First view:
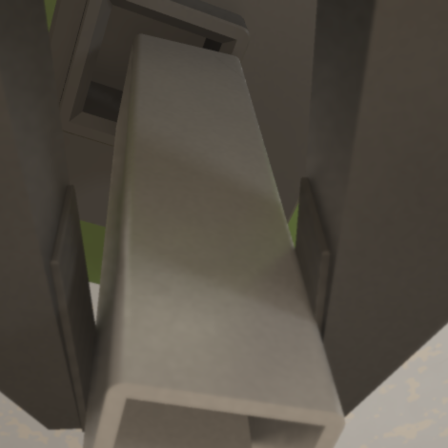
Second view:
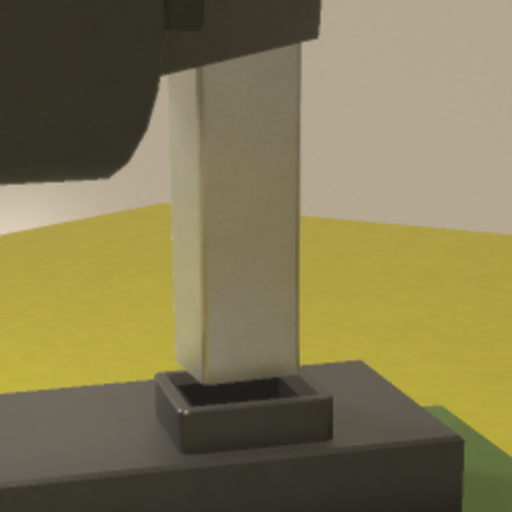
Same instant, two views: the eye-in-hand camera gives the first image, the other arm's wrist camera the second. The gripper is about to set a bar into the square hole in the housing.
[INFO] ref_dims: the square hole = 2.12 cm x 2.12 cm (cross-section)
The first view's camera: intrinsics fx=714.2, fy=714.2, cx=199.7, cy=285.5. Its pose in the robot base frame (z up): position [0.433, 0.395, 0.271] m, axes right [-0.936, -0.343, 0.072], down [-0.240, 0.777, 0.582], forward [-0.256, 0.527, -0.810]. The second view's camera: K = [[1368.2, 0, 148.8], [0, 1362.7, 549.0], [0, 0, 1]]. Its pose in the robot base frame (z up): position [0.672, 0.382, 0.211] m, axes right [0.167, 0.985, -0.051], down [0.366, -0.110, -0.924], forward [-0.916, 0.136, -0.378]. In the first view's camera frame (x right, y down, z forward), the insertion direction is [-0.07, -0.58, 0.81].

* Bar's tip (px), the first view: [176, 97]

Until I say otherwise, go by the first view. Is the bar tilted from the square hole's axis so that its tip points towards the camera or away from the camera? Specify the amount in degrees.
0°
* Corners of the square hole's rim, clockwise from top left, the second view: [177, 375], [278, 366], [306, 392], [198, 403]
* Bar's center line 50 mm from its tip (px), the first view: [186, 238]

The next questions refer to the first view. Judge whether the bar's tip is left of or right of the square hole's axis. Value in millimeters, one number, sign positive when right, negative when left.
4.6

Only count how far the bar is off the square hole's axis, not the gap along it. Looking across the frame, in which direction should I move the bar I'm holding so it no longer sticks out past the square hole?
To the left.
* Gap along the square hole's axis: 2.1 mm

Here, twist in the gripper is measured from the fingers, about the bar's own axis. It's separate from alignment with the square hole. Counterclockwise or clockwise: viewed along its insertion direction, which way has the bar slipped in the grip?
It has slipped clockwise in the grip.

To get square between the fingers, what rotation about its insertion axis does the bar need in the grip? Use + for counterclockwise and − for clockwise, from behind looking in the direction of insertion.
15°
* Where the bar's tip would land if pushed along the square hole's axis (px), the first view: [176, 92]
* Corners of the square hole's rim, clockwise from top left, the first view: [112, 7], [223, 46], [185, 147], [81, 115]
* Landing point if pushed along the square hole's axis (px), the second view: [236, 377]
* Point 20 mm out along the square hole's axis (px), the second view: [237, 283]
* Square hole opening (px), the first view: [150, 81]
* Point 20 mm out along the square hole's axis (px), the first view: [152, 124]

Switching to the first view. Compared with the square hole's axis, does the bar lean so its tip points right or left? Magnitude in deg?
Right, 1°

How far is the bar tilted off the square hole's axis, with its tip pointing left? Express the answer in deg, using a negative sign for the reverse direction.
-1
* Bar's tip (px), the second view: [236, 367]
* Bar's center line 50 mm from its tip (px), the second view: [233, 106]
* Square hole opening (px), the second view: [239, 384]

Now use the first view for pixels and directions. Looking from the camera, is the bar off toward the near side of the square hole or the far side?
Far side

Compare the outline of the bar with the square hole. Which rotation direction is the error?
Counterclockwise

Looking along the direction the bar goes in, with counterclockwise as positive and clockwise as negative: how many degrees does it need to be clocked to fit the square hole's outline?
-6°

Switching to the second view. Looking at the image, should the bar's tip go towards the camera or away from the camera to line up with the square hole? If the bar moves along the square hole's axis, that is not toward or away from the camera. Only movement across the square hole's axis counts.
Towards

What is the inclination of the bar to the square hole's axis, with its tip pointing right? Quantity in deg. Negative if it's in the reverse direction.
-1

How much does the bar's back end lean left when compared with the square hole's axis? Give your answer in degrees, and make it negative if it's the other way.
-1
